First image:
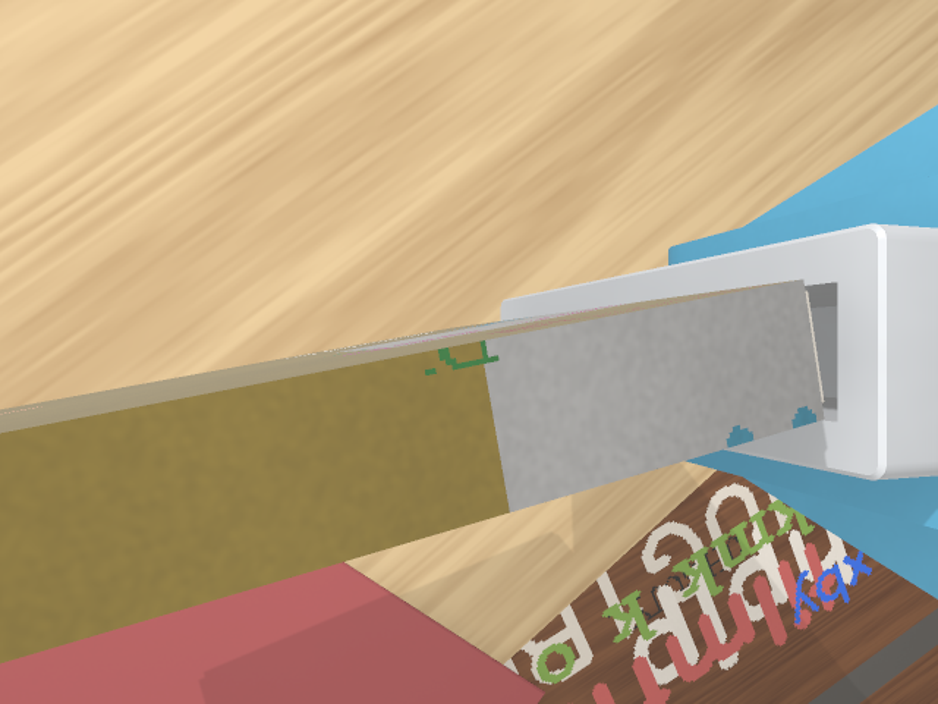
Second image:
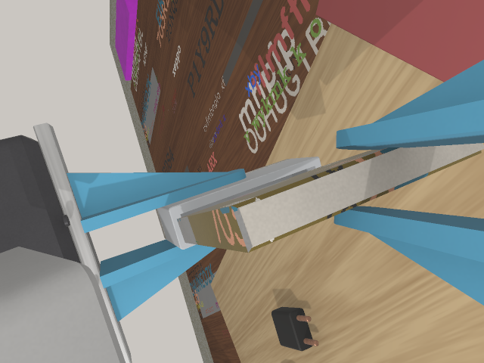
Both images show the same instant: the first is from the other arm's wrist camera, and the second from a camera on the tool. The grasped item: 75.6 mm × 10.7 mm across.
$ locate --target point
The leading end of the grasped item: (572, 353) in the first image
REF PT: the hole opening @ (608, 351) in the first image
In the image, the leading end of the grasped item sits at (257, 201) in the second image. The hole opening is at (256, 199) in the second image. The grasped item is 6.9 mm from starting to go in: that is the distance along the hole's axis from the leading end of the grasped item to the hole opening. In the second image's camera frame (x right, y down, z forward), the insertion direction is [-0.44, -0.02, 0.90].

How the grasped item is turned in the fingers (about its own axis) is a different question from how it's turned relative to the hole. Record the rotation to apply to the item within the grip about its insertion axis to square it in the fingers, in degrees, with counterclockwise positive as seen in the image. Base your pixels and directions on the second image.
-19°
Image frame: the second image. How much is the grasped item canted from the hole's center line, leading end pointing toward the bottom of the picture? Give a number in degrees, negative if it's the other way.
7
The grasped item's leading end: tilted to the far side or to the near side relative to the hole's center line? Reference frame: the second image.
Far side
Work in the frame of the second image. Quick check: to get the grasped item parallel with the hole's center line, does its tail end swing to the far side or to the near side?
Far side
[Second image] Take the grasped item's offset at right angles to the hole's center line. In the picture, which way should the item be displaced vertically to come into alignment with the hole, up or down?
Up
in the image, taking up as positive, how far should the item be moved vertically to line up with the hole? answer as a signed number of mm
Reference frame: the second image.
+1.3 mm
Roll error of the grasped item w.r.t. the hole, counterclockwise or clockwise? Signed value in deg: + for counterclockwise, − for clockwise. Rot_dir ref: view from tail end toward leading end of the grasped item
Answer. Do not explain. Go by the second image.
1
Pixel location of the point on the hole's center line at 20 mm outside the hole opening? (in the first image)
(465, 351)
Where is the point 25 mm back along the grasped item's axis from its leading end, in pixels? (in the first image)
(382, 393)
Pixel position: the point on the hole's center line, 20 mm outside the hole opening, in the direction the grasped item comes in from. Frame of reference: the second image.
(278, 201)
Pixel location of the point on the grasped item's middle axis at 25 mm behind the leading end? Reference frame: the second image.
(279, 196)
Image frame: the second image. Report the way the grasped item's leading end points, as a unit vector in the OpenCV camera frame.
[-0.32, 0.13, 0.94]
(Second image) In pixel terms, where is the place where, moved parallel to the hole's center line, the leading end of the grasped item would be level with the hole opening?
(250, 200)
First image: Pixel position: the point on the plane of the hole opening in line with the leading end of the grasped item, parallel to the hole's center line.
(621, 353)
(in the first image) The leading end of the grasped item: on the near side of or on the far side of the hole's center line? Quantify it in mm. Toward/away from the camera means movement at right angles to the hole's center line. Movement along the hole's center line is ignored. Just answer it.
3.5 mm to the near side
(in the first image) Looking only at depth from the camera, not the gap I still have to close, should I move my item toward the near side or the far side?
Toward the far side.
